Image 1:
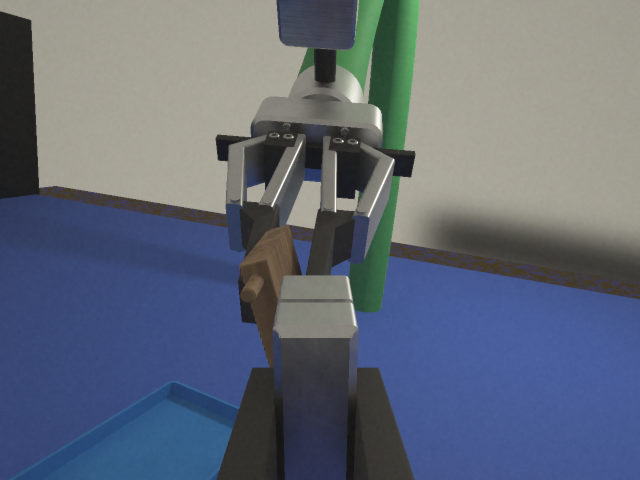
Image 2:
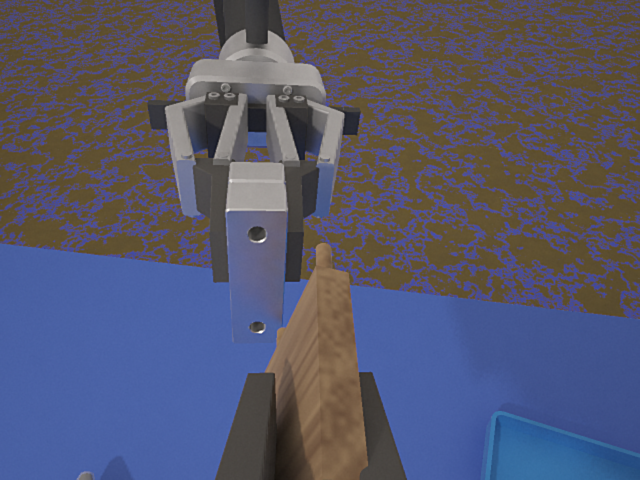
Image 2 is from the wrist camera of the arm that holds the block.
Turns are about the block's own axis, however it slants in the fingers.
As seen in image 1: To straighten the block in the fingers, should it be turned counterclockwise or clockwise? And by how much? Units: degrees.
Clockwise, 19°
